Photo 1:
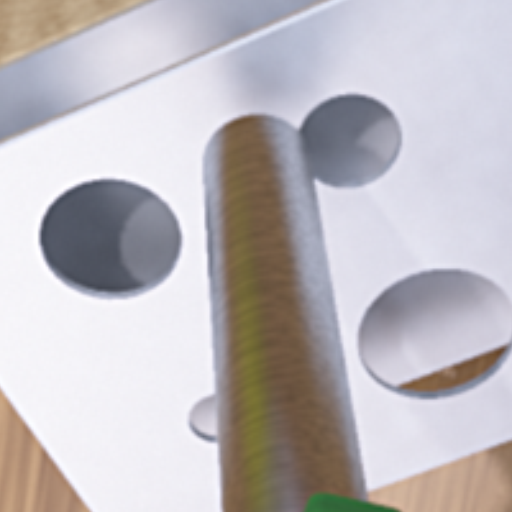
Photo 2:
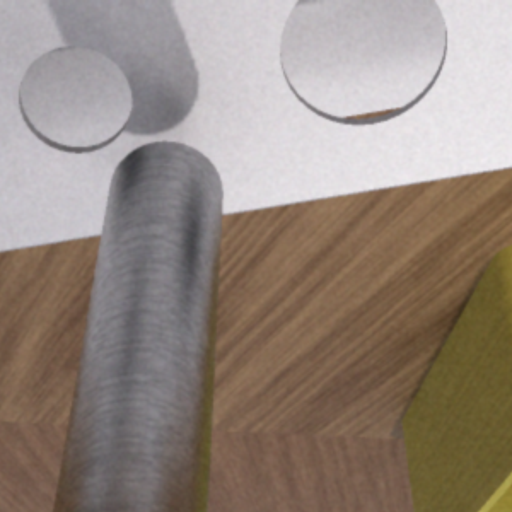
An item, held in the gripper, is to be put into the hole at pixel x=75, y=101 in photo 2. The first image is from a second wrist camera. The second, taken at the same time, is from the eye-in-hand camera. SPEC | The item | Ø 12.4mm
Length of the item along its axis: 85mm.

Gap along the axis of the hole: 10.6 mm
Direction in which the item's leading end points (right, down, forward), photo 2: [0.08, -0.60, 0.79]
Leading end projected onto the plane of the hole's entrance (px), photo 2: [170, 150]
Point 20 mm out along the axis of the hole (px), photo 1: [367, 230]
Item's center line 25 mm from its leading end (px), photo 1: [270, 287]
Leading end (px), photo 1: [256, 163]
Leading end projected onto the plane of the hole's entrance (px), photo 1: [251, 118]

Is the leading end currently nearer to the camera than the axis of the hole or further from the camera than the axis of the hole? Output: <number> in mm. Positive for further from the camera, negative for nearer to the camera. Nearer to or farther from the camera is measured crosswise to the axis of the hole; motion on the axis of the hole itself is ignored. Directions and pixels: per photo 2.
3.9

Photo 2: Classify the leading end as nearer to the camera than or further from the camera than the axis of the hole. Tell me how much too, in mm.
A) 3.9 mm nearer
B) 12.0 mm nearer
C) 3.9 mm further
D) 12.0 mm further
C
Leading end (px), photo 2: [166, 193]
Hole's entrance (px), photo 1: [349, 142]
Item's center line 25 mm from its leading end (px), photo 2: [152, 314]

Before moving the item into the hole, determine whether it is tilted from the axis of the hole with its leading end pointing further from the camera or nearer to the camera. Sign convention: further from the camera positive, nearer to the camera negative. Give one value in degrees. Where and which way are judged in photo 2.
-0.1
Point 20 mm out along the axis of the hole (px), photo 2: [56, 182]

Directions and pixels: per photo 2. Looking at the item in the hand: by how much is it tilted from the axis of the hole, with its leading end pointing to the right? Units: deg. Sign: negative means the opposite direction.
0.1

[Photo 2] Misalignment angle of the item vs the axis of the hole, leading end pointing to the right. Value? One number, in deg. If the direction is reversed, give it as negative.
0.1

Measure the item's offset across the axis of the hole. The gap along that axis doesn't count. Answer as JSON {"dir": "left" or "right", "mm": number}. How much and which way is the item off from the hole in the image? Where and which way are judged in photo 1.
{"dir": "left", "mm": 11.1}

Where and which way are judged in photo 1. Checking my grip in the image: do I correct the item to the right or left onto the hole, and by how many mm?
Right, 11.1 mm

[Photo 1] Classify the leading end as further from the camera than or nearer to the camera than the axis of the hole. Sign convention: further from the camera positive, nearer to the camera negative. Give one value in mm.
-5.3

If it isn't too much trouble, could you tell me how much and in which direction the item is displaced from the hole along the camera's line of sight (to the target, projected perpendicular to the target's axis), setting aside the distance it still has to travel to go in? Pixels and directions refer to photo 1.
5.3 mm toward the camera
